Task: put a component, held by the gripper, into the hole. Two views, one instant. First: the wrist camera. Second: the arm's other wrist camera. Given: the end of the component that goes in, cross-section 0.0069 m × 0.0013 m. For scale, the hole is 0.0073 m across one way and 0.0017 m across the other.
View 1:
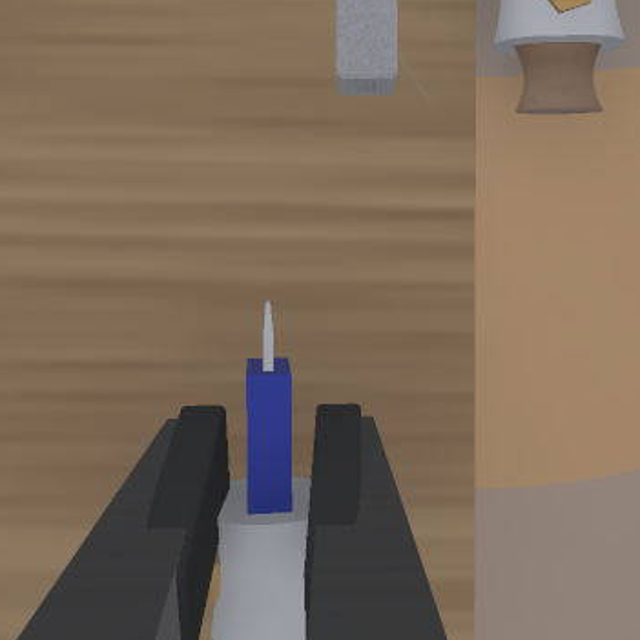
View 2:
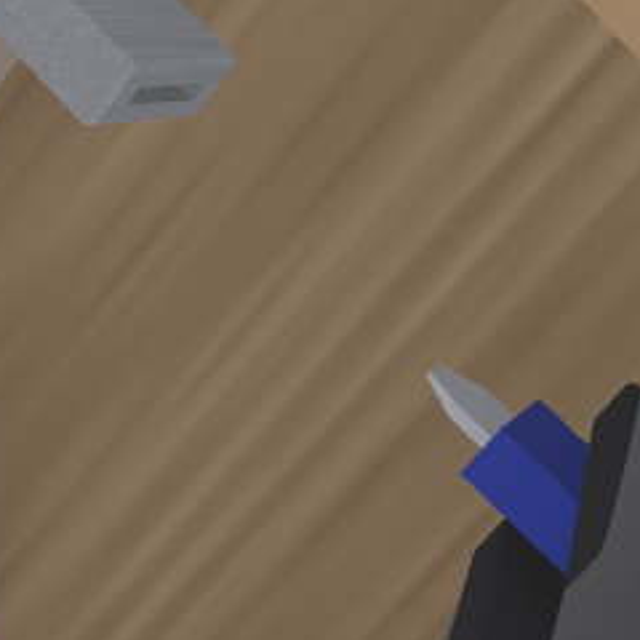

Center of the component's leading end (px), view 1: x=267, y=301
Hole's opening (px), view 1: x=366, y=86
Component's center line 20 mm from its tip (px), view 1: x=268, y=457
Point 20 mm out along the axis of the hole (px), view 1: x=367, y=276
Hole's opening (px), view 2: x=167, y=93
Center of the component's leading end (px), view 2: x=434, y=370
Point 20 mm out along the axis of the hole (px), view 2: x=351, y=283
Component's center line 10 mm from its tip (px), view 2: x=515, y=448
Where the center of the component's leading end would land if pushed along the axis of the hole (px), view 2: x=254, y=184
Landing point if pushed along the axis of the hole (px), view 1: x=267, y=114

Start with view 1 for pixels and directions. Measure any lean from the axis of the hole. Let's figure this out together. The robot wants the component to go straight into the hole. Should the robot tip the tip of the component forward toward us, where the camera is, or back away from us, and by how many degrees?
Back away from us, 4.0 degrees.

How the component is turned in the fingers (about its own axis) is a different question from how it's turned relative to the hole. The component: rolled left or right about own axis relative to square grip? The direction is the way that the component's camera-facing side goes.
Right

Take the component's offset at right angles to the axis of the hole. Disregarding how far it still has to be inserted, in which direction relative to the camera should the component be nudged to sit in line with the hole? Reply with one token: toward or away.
toward
